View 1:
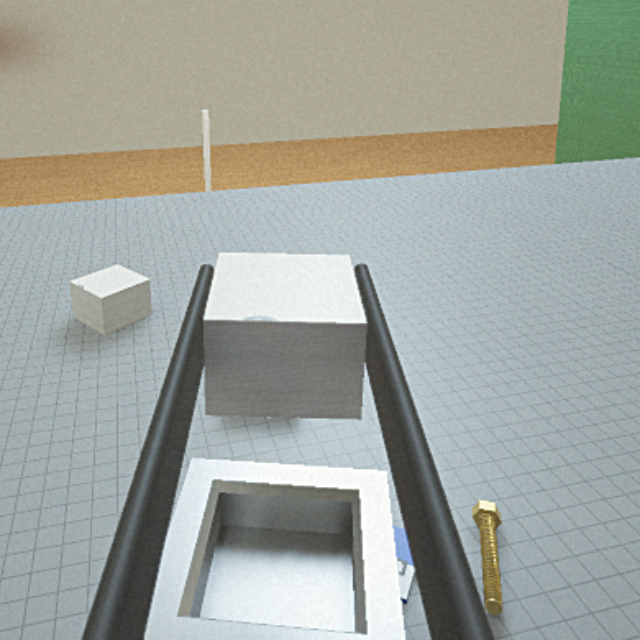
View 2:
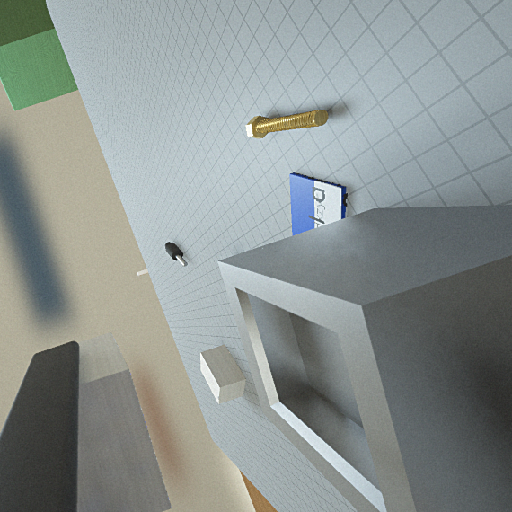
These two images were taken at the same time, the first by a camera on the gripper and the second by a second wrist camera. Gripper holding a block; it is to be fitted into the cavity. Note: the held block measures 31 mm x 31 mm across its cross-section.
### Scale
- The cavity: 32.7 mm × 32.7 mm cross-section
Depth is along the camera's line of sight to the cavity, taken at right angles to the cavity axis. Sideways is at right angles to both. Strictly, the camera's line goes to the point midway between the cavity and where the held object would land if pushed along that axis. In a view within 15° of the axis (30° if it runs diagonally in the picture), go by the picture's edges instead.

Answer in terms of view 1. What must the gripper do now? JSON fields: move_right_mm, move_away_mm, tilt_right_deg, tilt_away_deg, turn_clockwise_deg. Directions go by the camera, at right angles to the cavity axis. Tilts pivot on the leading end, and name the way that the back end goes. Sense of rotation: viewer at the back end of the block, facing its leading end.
{"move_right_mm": -1.3, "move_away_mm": -9.5, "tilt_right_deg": -1, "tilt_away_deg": 2, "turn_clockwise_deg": 5}
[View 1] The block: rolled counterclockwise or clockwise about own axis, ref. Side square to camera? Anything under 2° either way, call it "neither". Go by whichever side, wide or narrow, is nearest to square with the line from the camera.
neither
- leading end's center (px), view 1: (282, 371)
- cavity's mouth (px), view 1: (278, 545)
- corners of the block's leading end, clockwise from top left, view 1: (219, 332), (345, 335), (361, 420), (205, 415)
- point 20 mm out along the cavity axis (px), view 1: (278, 466)
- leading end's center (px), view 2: (136, 404)
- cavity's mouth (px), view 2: (295, 378)
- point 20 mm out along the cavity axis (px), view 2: (212, 406)
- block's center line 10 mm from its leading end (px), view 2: (99, 416)
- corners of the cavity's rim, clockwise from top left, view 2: (240, 295), (331, 338), (376, 500), (272, 403)
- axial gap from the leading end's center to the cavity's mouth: 36.6 mm
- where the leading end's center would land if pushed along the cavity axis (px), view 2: (270, 359)
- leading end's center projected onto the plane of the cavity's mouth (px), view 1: (284, 511)
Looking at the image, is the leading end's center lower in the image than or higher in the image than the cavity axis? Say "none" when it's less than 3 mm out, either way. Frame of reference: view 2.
higher
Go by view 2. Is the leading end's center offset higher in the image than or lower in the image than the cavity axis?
higher
